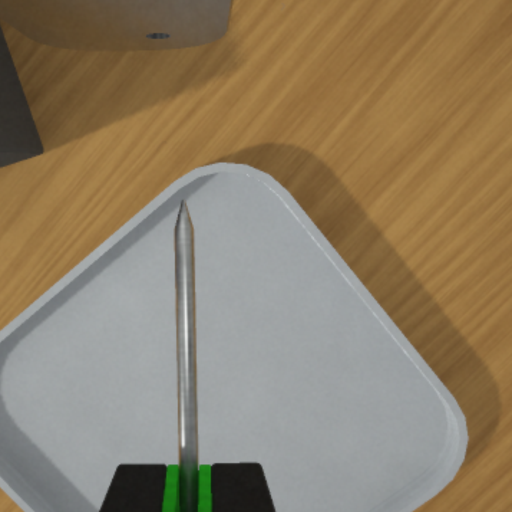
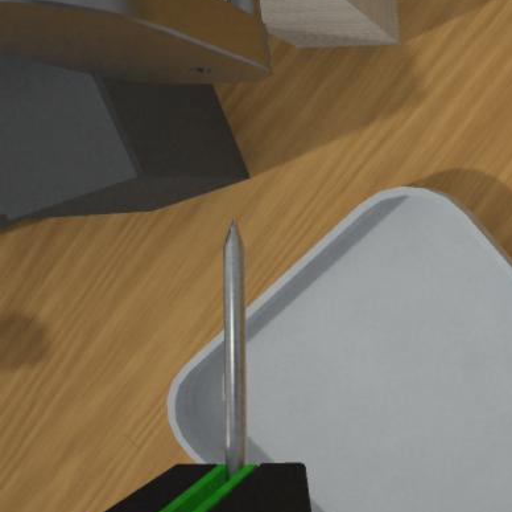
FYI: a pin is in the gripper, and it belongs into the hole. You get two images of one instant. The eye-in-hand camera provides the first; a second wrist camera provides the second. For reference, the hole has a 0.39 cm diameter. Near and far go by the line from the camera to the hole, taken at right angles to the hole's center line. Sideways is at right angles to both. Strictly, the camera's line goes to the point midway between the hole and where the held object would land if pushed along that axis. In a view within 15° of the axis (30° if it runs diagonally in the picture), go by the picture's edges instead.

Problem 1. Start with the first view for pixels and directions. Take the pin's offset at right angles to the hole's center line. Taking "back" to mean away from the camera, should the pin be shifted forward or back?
back
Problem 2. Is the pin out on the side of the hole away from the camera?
No
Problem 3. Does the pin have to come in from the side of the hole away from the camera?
No
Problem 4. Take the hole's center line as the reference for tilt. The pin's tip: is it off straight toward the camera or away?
Away, by 11°.
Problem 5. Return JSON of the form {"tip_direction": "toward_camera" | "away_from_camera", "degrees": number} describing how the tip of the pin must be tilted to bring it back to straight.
{"tip_direction": "toward_camera", "degrees": 11}
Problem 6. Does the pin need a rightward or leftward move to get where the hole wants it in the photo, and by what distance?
Leftward, 3 mm
